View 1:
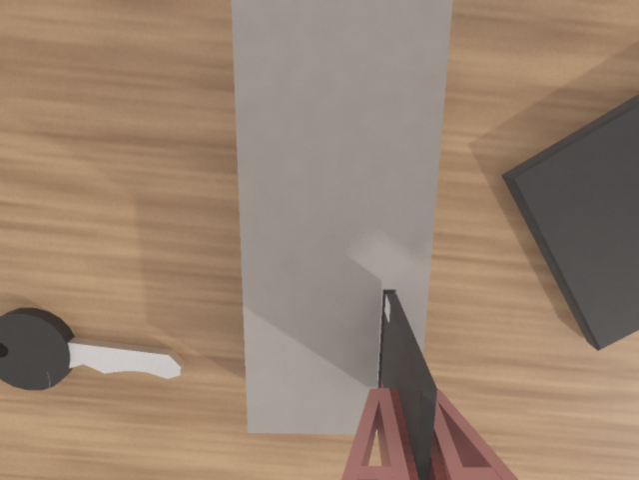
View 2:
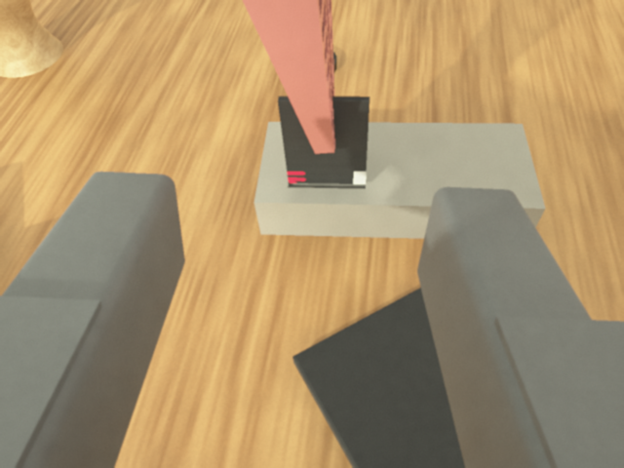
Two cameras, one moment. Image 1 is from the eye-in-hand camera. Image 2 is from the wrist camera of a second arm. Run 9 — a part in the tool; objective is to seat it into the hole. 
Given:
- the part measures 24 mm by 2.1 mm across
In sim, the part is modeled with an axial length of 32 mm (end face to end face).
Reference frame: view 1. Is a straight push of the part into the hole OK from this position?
Yes. It's lined up and straight, so slide it straight in.
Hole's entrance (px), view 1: (386, 344)
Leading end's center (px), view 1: (387, 348)
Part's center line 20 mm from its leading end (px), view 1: (405, 411)
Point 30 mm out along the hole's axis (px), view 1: (415, 449)
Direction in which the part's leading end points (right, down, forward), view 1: [0.00, -0.27, 0.96]
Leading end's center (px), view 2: (326, 181)
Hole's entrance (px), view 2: (326, 184)
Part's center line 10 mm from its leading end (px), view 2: (325, 158)
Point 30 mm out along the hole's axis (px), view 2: (324, 108)
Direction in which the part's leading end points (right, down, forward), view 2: [0.05, 0.60, 0.80]
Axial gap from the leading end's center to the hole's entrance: 1.6 mm
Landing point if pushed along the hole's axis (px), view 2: (327, 185)
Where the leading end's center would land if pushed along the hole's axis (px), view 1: (386, 344)
